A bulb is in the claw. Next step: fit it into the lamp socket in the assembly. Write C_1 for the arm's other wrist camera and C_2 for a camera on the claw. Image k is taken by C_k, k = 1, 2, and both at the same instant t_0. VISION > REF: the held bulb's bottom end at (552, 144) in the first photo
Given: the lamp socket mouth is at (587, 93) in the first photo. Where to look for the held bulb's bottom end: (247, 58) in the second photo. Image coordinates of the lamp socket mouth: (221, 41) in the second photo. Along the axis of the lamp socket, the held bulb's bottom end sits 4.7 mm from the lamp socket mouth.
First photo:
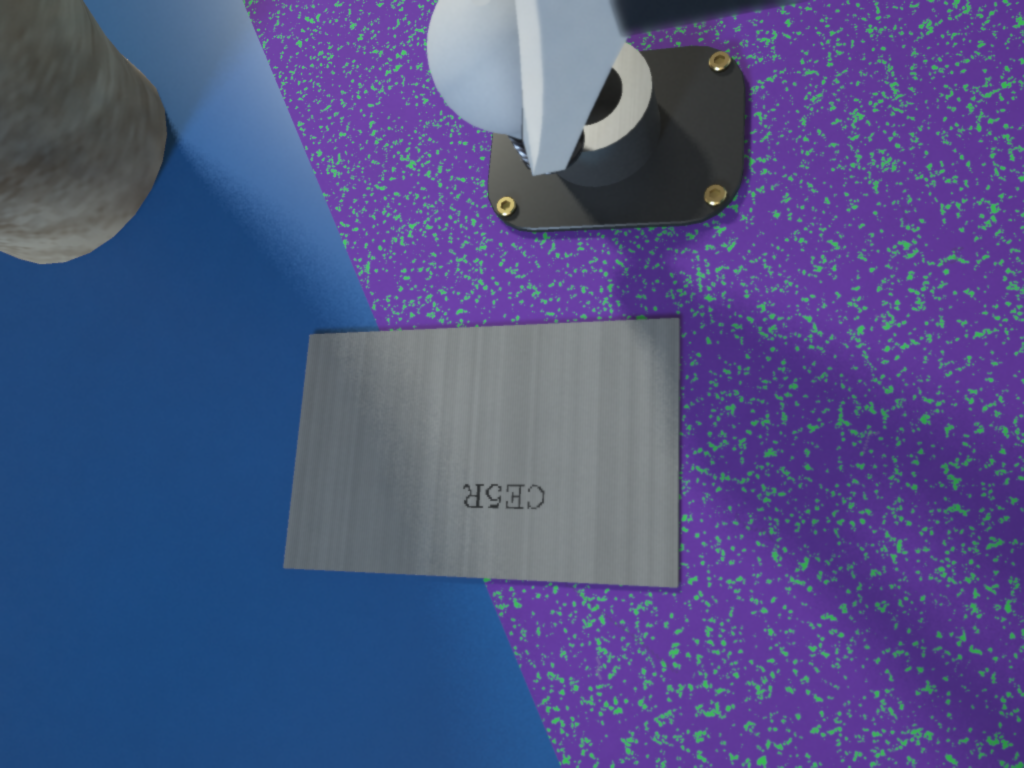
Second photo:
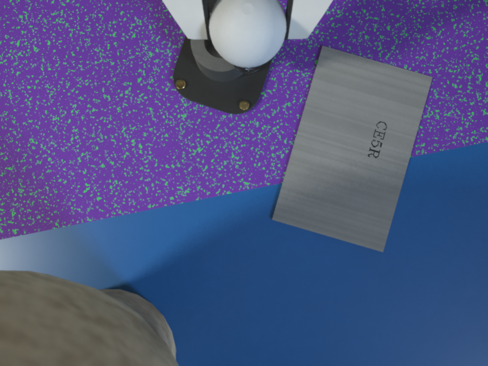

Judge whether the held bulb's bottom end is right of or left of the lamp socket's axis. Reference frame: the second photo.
right
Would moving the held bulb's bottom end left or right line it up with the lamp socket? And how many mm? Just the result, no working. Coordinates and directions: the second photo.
left, 10.7 mm
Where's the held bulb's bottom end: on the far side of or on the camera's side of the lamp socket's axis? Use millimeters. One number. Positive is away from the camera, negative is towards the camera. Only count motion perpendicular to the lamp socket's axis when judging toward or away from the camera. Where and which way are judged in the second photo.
-10.3
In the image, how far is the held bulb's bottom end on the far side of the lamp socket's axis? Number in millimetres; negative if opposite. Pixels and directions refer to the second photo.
-10.3
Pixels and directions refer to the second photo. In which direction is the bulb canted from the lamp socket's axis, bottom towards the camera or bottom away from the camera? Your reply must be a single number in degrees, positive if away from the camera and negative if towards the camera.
0
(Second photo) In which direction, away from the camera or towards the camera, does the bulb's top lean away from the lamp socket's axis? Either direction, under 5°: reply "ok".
ok
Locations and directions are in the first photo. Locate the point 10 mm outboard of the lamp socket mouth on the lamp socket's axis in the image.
(576, 63)
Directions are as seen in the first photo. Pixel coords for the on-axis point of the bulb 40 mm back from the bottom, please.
(489, 9)
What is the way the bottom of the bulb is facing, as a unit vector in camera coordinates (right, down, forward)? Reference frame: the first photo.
[0.29, 0.24, 0.93]
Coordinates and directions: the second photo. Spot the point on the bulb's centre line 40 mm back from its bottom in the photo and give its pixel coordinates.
(247, 14)
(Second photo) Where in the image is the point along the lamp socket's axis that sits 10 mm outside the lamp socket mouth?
(219, 31)
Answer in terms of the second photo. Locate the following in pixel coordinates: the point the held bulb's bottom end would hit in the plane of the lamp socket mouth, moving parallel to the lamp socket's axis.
(247, 62)
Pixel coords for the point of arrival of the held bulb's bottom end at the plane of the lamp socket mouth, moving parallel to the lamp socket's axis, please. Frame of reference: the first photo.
(557, 156)
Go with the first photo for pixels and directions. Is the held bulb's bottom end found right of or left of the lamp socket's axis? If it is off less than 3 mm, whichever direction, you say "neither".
left
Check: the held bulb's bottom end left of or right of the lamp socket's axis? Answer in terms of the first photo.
left
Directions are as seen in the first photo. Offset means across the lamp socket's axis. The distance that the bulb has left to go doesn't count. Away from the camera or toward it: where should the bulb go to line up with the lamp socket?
Away from it
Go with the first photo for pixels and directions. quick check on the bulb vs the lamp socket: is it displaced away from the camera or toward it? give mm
toward the camera, 10.7 mm
